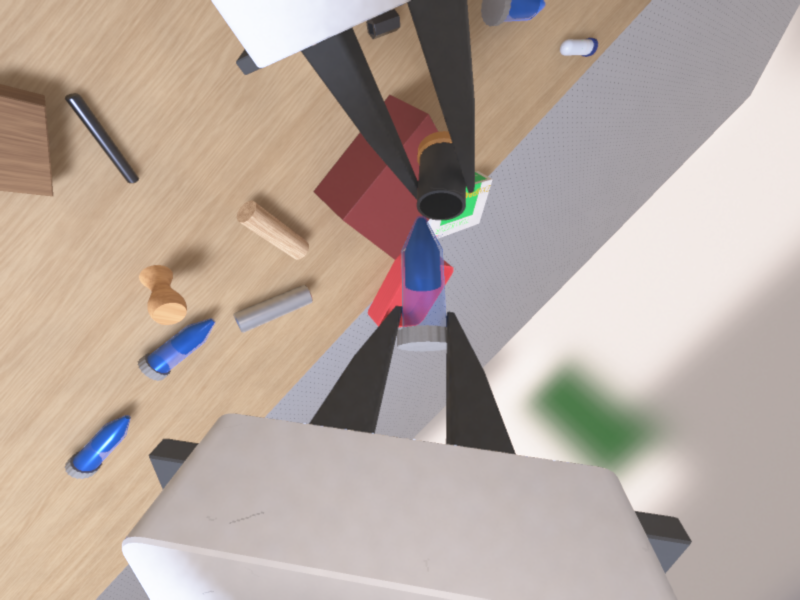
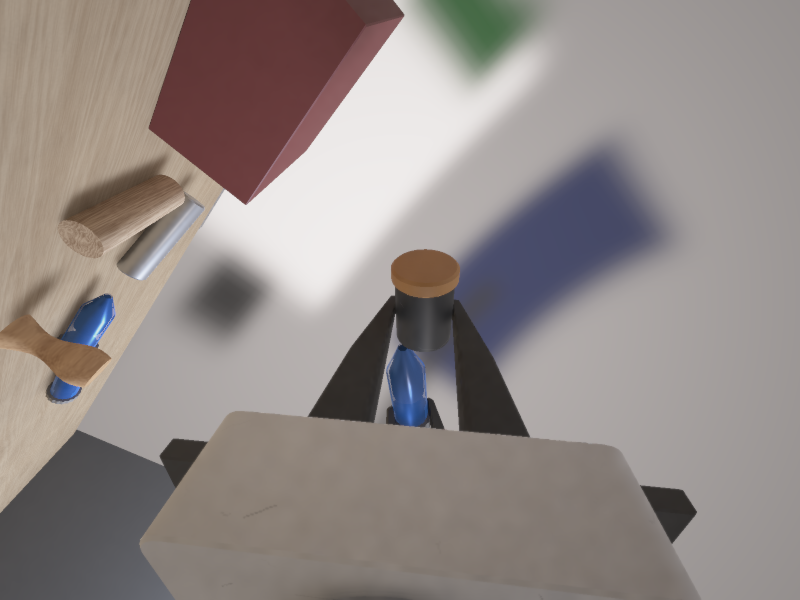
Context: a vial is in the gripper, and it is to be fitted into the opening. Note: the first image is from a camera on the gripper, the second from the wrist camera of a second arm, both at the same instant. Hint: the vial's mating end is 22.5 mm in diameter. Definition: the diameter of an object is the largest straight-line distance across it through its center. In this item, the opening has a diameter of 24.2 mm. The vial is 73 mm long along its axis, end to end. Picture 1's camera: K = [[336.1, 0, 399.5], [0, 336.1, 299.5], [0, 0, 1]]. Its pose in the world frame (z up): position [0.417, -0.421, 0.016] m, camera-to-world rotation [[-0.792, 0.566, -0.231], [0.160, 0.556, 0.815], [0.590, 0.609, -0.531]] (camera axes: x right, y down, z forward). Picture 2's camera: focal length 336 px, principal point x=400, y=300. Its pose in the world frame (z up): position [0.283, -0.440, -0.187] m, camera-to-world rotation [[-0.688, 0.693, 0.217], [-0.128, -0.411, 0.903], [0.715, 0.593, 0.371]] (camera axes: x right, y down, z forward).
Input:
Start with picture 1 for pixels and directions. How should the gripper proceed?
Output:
Tilt the vial's rear end 5° left and 3° towards the camera, pivoting on its leading end. Shift the vial 10.9 mm right. Then guide it straight in.
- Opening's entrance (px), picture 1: x=441, y=206
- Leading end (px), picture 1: x=421, y=218
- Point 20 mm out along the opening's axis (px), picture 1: x=439, y=237
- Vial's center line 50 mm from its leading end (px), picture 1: x=423, y=303
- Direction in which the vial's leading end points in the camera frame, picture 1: [-0.01, -0.95, 0.30]
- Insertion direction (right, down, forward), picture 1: [0.07, -0.93, 0.35]
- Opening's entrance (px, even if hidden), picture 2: x=423, y=332
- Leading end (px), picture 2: x=402, y=347
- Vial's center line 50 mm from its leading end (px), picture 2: x=409, y=398
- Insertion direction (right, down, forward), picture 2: [-0.02, -0.79, -0.61]
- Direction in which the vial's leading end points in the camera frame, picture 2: [-0.08, -0.74, -0.66]
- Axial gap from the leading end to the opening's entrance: 8.0 mm
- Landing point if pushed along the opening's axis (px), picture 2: x=402, y=336
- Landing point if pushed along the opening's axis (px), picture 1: x=421, y=206
